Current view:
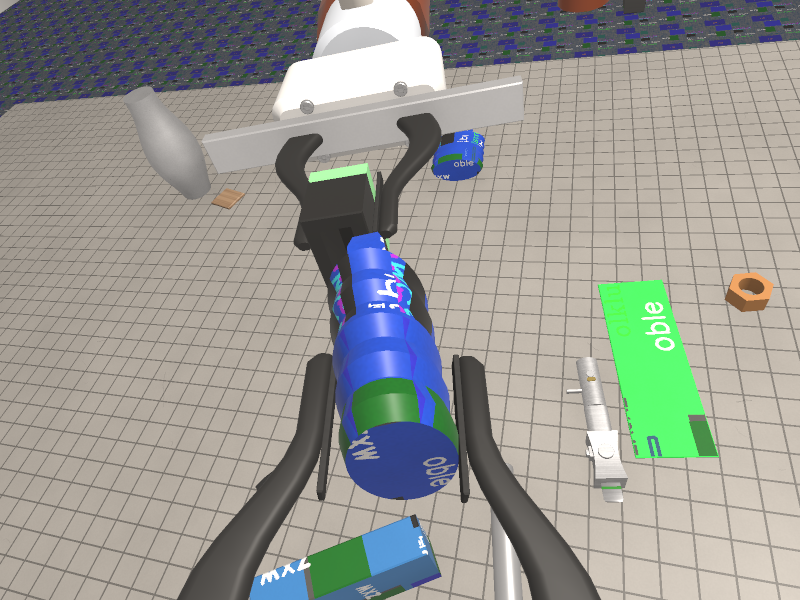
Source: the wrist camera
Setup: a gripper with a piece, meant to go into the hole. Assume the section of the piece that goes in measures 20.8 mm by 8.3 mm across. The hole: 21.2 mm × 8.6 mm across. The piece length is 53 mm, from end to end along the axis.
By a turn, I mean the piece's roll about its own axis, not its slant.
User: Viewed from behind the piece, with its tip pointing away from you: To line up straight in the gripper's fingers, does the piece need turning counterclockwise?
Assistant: No
